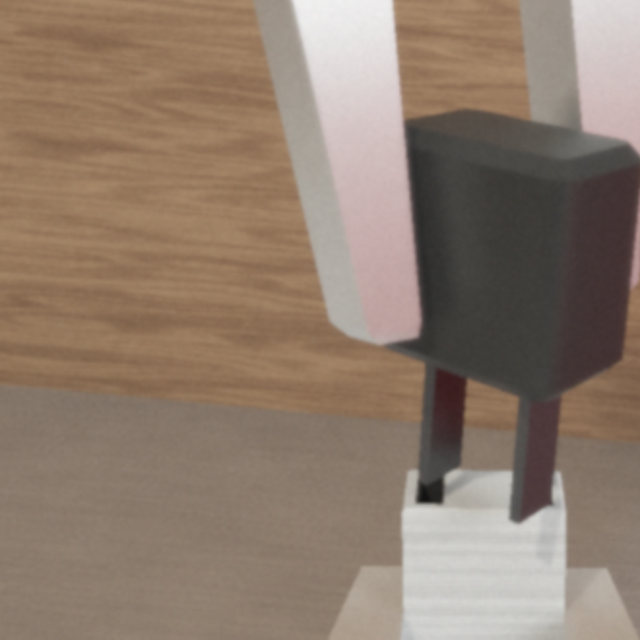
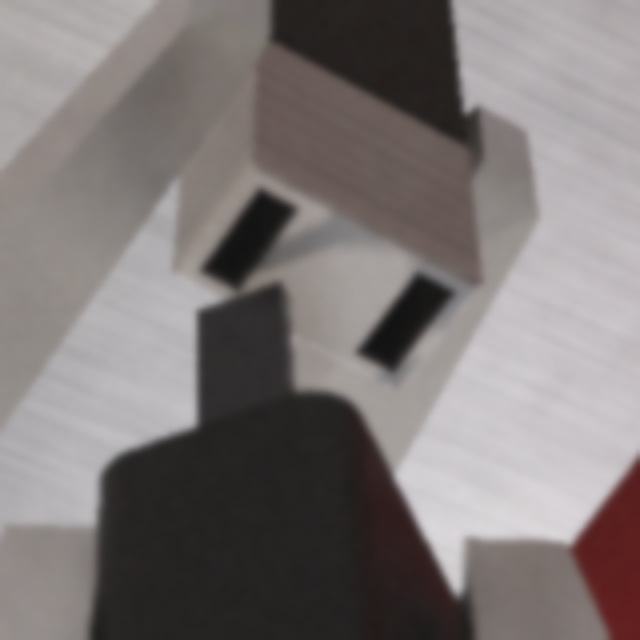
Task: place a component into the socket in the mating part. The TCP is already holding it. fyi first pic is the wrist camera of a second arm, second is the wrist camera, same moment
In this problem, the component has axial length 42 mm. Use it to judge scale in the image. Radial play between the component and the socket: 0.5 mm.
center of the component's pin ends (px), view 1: (483, 494)
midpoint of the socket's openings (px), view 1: (483, 489)
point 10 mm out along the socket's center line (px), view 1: (484, 410)
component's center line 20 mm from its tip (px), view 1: (496, 328)
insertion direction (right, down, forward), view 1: [0.01, 0.98, 0.21]
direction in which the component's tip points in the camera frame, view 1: [-0.07, 0.97, 0.24]
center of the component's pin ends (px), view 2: (278, 366)
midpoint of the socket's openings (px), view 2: (327, 281)
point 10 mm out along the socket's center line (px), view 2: (328, 370)
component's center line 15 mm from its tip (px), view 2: (286, 523)
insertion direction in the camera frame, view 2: [0.03, -0.37, 0.93]
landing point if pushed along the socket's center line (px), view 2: (278, 345)
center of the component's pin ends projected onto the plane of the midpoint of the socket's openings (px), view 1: (483, 514)

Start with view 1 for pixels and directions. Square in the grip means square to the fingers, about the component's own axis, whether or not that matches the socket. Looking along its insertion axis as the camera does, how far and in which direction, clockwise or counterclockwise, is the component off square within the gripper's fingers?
It's 23° counterclockwise off square in the fingers.

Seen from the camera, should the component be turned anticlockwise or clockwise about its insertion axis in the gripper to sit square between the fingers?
Clockwise

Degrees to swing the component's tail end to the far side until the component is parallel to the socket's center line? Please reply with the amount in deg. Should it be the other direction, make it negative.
2

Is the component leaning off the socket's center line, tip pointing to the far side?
yes

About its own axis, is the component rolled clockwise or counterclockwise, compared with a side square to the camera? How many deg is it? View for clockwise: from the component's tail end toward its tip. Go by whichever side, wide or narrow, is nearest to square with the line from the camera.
34 degrees clockwise

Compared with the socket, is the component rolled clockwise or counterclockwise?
clockwise

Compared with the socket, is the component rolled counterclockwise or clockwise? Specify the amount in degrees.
36 degrees clockwise

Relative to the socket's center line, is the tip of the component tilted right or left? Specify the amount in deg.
4 degrees left

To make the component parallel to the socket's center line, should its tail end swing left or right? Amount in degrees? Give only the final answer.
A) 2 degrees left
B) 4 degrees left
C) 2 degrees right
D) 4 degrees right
B

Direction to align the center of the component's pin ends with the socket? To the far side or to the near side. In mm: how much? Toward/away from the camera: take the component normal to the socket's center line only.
6.3 mm to the far side

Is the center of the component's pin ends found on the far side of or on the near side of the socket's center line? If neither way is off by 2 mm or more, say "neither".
near side
